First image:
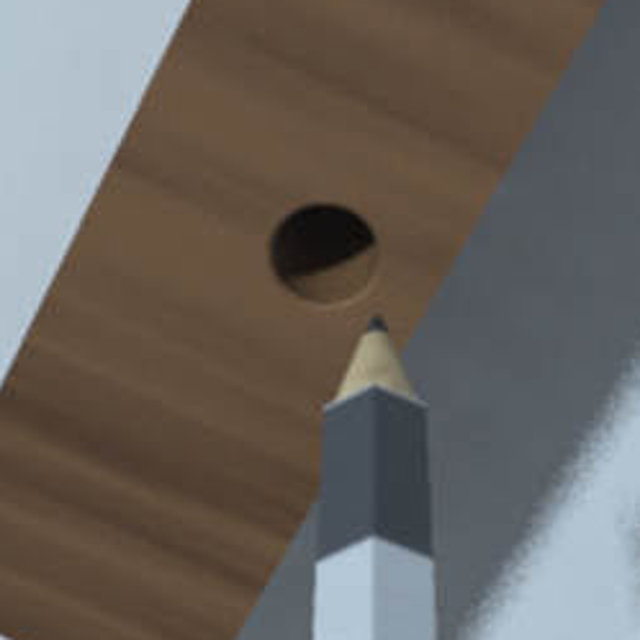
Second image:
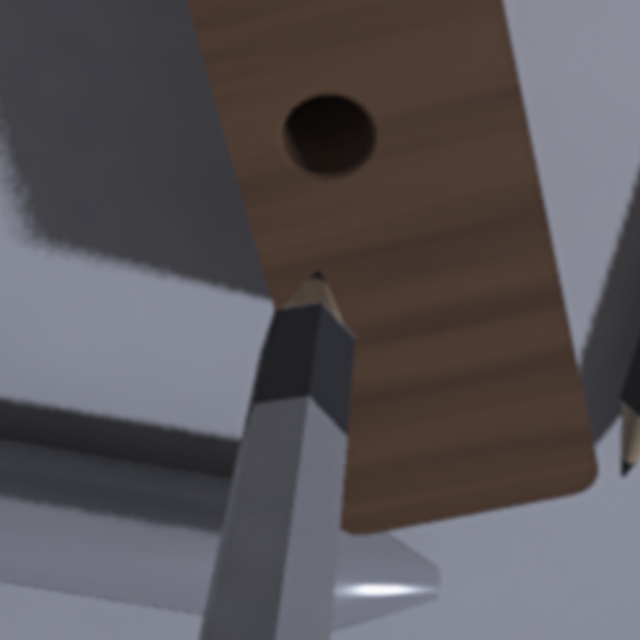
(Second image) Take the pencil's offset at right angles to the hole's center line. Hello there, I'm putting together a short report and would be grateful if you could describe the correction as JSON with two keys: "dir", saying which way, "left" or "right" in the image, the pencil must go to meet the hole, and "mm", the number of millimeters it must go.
{"dir": "right", "mm": 3.2}
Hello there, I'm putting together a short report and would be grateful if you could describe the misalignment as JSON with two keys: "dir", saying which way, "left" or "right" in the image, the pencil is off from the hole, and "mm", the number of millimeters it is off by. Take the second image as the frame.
{"dir": "left", "mm": 3.2}
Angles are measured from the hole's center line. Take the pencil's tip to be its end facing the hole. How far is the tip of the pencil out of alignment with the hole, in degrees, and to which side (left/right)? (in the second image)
7 degrees, right
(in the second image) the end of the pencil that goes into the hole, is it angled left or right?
right
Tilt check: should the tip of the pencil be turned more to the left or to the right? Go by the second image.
left
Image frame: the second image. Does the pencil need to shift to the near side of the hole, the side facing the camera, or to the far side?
near
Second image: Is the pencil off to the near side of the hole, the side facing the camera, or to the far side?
far
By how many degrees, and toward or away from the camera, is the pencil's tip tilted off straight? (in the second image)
10 degrees, away from the camera.
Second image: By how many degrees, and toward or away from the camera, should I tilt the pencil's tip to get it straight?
10 degrees, toward the camera.
